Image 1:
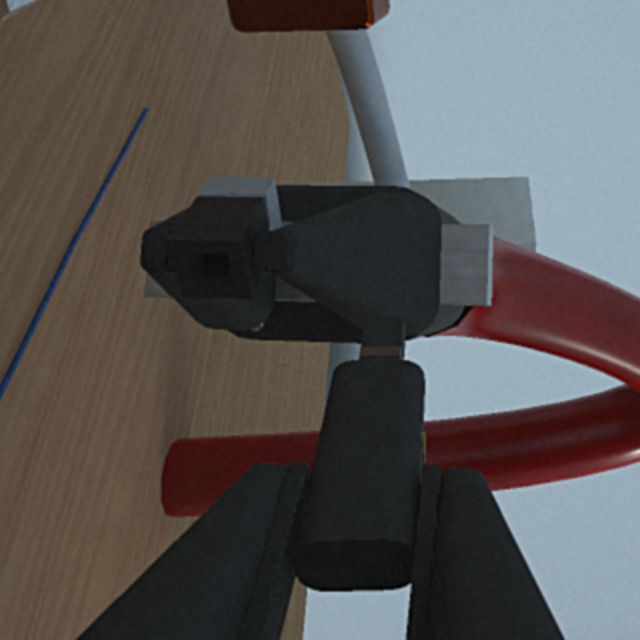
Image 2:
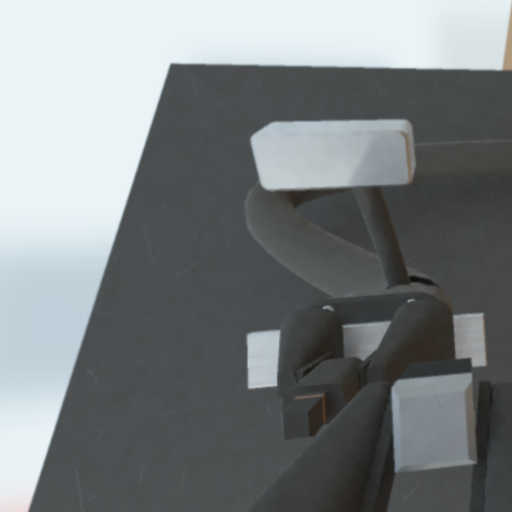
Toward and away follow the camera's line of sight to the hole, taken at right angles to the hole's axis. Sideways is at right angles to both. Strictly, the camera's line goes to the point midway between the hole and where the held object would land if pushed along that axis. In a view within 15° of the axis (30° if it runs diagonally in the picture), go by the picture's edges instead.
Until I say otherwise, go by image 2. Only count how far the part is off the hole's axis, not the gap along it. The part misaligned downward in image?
Yes
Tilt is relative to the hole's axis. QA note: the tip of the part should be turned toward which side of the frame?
Left
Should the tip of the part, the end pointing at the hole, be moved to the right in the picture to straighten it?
No
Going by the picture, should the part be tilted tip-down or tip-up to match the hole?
tip-up
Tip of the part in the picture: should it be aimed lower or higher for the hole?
higher
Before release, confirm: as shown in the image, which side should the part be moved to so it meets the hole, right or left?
Right
